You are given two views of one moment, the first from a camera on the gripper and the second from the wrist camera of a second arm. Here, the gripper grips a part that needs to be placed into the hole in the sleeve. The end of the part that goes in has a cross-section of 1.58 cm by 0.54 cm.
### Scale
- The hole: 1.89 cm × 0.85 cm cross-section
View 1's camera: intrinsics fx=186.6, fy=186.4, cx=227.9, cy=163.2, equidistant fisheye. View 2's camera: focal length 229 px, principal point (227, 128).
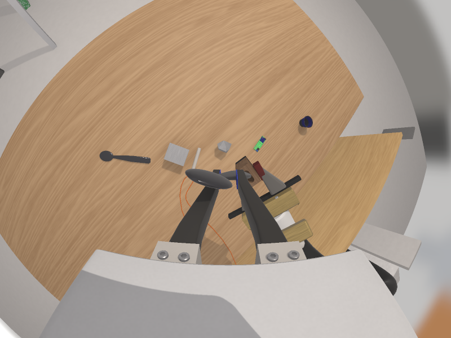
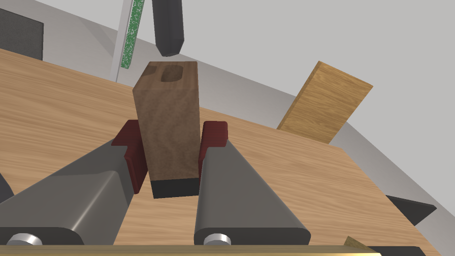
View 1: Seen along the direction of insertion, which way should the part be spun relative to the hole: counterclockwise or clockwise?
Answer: It should be spun clockwise.

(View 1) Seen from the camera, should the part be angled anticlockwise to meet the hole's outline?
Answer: No

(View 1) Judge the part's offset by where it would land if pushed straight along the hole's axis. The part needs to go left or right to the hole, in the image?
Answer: Right

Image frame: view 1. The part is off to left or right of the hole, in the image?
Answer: Left

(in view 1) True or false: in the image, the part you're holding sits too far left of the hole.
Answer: True

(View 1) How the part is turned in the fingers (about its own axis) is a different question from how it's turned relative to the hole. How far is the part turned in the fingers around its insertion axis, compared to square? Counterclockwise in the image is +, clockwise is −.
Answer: -22°

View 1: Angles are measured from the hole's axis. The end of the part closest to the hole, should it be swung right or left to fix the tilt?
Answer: It should be swung left.

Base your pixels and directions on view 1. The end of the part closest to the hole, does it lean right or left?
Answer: It leans right.

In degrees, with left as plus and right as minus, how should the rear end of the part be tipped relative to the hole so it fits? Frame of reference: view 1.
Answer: -10°

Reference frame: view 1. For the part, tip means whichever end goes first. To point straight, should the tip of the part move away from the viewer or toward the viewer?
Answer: toward

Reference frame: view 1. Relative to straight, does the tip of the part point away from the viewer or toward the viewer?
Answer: away

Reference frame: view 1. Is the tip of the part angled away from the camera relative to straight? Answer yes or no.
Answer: yes

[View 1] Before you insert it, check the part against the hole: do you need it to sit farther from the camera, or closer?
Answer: Farther
